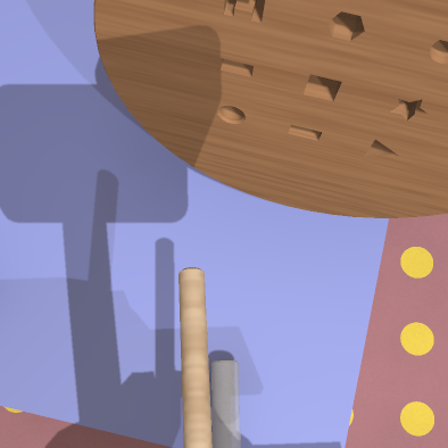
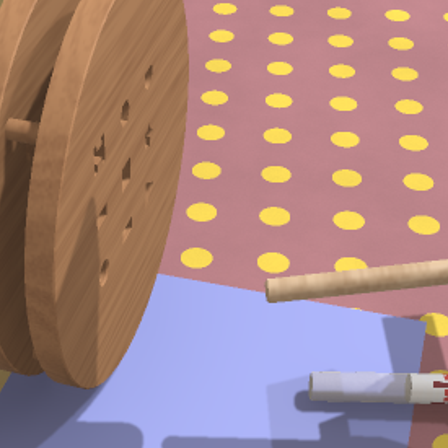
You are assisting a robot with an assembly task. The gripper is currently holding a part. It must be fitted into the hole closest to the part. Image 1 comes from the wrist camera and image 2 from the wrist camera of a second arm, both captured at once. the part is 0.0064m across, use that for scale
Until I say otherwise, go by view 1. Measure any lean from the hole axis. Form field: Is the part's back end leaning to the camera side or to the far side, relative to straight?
The back end leans 10.1° to the camera side.
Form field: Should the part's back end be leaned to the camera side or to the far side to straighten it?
The back end should be leaned 10.1° to the far side.
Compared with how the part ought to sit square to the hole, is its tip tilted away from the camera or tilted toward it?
Away from the camera
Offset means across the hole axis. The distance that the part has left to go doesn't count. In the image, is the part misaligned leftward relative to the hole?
No
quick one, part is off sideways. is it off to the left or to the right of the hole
to the right
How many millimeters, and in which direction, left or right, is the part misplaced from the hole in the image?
0.8 mm, right
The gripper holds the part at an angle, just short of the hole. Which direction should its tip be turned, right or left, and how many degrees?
Right, 16.2 degrees
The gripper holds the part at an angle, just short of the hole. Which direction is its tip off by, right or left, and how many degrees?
Left, 16.2 degrees
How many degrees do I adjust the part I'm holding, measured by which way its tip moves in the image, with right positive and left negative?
16.2°
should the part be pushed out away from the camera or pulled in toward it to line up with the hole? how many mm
pushed out away from the camera, 3.8 mm
